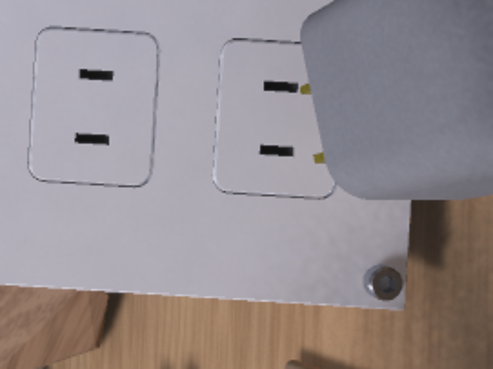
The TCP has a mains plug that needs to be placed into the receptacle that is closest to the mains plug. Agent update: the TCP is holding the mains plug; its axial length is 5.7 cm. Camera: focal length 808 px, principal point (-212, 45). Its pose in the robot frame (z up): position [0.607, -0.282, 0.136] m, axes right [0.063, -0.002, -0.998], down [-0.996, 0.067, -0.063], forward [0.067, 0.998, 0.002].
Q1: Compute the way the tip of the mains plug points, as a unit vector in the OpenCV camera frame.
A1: [0.02, 0.31, 0.95]
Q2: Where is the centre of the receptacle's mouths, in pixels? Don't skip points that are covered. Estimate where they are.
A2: (278, 118)
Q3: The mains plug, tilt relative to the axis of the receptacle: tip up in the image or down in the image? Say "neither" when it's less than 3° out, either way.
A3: Down
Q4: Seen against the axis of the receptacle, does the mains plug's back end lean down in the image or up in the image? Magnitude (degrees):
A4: Up, 18°
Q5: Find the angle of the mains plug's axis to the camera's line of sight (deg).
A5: 34°
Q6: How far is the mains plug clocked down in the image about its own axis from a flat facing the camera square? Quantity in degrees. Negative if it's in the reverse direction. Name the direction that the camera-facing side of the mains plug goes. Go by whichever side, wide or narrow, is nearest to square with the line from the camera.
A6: -19
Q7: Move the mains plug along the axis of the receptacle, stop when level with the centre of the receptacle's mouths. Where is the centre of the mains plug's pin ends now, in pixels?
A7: (282, 118)
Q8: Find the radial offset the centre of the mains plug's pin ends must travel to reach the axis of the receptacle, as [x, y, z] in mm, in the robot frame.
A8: [0.0, 0.0, 0.8]
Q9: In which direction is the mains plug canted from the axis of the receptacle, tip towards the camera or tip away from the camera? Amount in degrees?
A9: Away, 4°
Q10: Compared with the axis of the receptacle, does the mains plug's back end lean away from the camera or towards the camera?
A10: Towards
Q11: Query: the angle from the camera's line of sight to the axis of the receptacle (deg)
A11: 31°
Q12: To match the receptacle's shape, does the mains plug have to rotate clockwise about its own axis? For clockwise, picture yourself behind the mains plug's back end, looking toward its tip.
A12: Yes
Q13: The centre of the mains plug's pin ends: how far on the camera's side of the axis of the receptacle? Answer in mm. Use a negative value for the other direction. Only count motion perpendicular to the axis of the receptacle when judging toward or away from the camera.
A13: -0.7
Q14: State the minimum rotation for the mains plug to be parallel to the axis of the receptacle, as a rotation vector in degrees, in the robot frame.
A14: [2, 0, -18]
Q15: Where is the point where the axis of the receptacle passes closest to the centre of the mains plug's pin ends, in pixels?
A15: (319, 124)
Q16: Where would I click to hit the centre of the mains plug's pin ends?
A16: (323, 124)
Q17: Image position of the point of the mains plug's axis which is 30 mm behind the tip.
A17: (447, 80)
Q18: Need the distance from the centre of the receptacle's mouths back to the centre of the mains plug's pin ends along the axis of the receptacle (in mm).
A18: 12.1 mm
